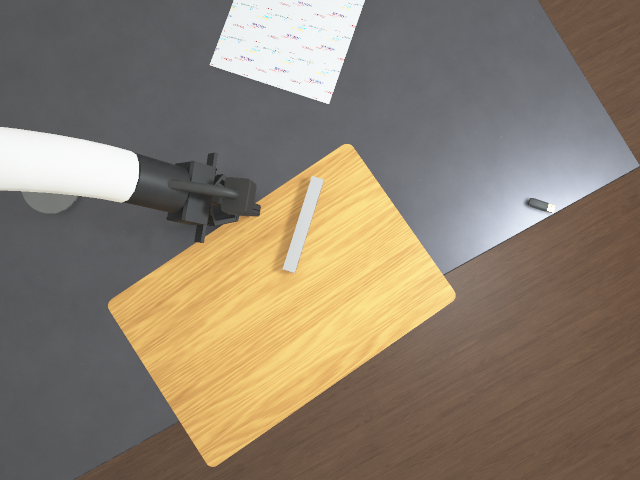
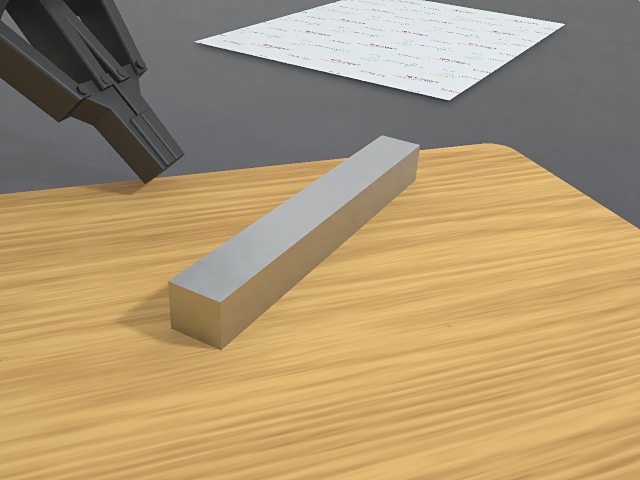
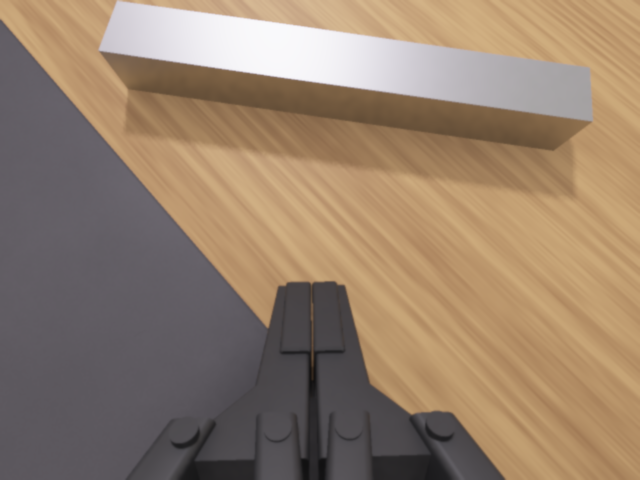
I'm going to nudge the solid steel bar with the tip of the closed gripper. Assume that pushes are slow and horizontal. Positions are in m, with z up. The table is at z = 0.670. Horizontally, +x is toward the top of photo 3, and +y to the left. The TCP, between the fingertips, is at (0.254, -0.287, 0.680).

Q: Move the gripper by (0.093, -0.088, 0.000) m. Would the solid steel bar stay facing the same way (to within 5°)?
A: No

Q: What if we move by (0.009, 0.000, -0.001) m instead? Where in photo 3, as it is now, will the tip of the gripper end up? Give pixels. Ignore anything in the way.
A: (312, 273)

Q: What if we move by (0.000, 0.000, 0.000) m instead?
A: (312, 304)
